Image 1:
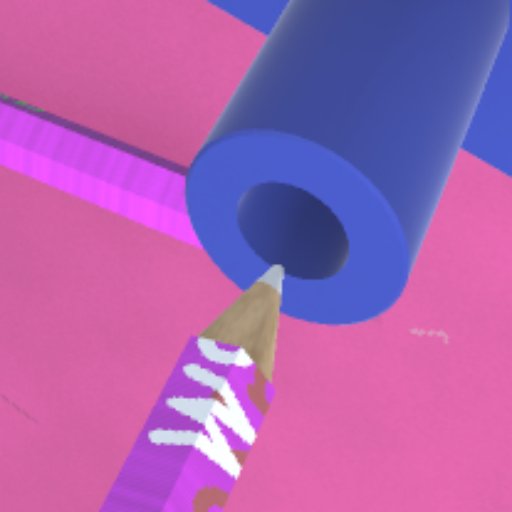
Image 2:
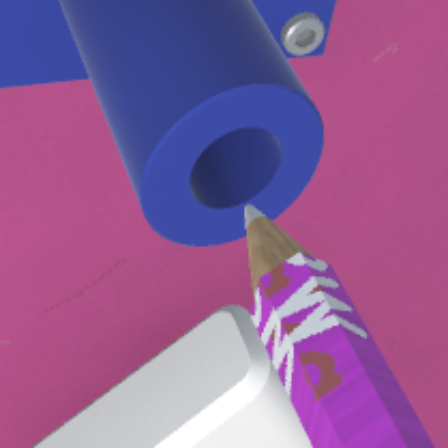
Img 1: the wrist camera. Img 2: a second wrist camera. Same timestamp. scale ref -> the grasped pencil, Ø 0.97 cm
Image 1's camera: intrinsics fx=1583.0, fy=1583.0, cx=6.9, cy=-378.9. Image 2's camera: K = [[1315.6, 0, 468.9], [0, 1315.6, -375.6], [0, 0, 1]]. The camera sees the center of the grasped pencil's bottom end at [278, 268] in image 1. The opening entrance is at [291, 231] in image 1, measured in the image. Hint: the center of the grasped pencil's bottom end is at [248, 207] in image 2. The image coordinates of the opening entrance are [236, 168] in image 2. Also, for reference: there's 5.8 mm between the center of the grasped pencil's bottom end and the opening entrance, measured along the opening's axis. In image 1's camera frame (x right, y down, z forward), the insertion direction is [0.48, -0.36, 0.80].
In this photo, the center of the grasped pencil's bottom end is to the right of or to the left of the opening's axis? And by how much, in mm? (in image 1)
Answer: 0.4 mm right
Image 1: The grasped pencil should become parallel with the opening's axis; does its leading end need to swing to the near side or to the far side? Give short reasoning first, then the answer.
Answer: Leading end at [278, 268]
20 mm back along its center line: [197, 435]
If it were straight, that would be at [198, 429]
The difference has a component of 6.1 px to the far side
At about 7.46 px/mm, that's 6.1 / 7.46 = 0.8 mm
Its tail end leans asin(0.8 / 20) = 2° that way, so its leading end points to the near side
Answer: Far side
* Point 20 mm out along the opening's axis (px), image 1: [216, 382]
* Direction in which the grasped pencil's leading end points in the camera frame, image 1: [0.48, -0.40, 0.78]
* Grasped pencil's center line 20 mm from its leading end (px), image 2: [313, 333]
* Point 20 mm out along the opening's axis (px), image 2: [298, 291]
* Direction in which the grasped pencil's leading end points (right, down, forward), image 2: [-0.48, -0.29, 0.83]
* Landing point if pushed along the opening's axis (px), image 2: [231, 174]
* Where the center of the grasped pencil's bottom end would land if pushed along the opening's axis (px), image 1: [298, 227]
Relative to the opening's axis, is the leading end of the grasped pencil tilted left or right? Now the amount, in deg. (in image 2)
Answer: 1° left
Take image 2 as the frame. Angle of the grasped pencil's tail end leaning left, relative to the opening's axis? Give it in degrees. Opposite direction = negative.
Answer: -1
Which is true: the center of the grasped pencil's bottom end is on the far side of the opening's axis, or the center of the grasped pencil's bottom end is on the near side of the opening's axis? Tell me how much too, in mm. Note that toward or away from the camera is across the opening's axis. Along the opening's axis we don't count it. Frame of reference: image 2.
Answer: 0.6 mm to the far side
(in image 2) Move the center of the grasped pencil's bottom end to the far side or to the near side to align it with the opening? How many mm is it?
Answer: 0.6 mm to the near side
